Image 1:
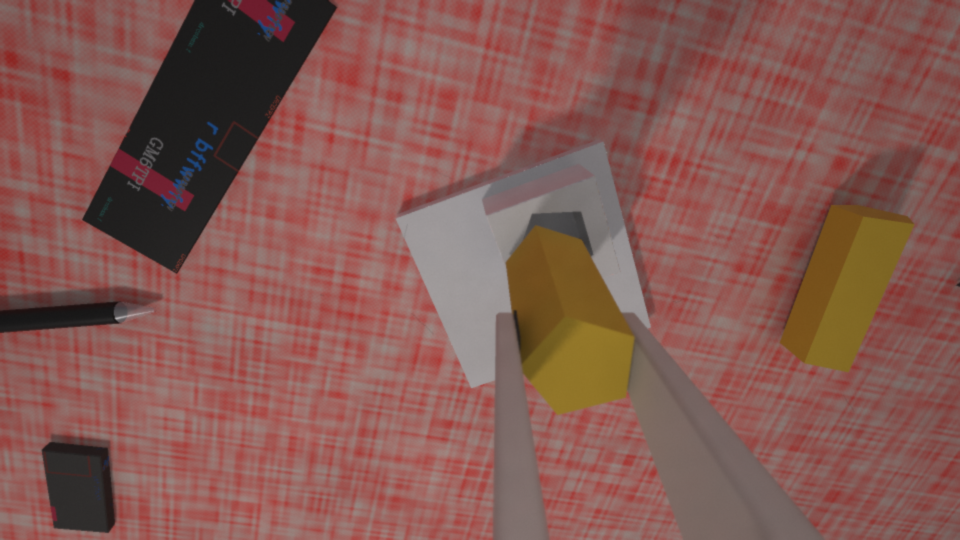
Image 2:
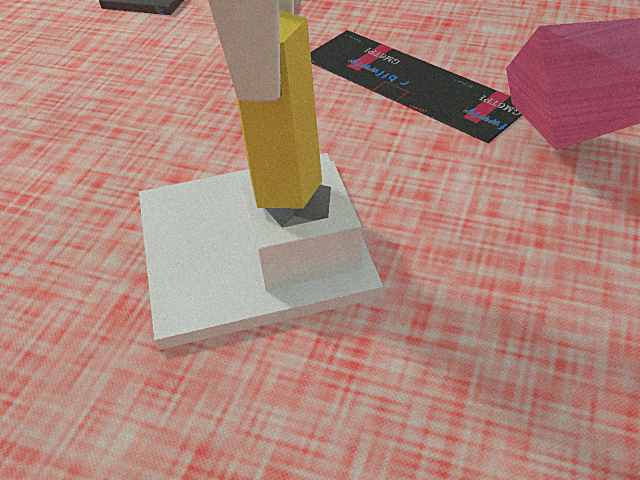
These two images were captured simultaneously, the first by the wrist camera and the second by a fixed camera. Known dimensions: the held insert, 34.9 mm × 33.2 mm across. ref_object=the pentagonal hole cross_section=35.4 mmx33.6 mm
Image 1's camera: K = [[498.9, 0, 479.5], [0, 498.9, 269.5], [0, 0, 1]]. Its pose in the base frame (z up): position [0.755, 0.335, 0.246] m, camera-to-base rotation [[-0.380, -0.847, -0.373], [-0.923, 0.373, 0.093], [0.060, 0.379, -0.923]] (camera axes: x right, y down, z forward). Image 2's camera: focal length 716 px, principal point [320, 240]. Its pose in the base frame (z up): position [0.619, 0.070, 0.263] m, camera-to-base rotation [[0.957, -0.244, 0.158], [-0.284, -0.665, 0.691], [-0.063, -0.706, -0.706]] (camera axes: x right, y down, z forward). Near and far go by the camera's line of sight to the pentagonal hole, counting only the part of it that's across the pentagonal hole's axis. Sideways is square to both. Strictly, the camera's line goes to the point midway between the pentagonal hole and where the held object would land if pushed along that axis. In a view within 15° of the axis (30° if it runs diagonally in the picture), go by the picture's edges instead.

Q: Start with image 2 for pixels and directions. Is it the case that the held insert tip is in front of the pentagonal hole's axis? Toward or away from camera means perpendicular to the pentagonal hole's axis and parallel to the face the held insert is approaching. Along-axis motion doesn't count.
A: No
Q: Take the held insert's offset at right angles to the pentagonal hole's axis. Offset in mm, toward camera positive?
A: -5.9 mm
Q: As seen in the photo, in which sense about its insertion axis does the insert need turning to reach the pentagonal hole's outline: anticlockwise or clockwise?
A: anticlockwise
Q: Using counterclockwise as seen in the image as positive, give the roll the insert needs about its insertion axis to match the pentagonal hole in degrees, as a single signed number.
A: 20
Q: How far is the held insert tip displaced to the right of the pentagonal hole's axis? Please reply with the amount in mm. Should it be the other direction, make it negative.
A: -5.5
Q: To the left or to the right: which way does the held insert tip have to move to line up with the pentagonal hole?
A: Right
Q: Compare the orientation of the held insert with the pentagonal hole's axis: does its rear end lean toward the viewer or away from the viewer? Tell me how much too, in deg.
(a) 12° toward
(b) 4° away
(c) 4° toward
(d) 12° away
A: b
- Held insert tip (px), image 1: [546, 262]
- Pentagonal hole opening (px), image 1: [555, 244]
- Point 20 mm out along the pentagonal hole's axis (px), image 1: [565, 260]
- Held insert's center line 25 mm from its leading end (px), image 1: [554, 286]
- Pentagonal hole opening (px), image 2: [298, 202]
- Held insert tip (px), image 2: [284, 188]
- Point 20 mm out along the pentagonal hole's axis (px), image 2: [294, 169]
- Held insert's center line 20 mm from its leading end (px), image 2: [280, 153]
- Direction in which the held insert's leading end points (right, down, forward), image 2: [0.08, 0.75, 0.66]
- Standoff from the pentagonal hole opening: 4.3 mm
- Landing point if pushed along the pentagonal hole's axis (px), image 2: [285, 195]
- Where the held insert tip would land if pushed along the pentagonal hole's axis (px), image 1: [544, 258]
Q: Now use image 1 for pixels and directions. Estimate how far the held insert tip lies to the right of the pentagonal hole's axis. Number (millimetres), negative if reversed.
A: -7.3
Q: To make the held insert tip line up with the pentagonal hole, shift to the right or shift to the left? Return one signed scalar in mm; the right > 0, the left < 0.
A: 7.3
